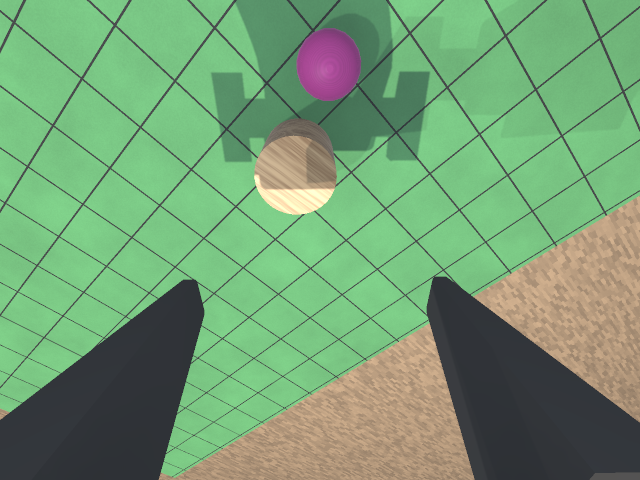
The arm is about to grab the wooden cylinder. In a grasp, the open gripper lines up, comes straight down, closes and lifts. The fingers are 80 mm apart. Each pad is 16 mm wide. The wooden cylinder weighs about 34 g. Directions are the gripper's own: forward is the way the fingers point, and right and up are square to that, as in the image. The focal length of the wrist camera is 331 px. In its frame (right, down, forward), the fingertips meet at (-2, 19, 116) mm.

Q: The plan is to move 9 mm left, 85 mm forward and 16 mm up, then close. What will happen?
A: It's held firmly, and lifts cleanly.

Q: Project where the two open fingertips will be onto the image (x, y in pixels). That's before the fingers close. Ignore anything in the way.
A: (224, 169) and (371, 168)

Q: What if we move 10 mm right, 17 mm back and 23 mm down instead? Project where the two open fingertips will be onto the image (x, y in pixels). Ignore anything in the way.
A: (227, 380) and (461, 377)

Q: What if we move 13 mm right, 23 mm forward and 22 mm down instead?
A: (254, 298) and (434, 296)
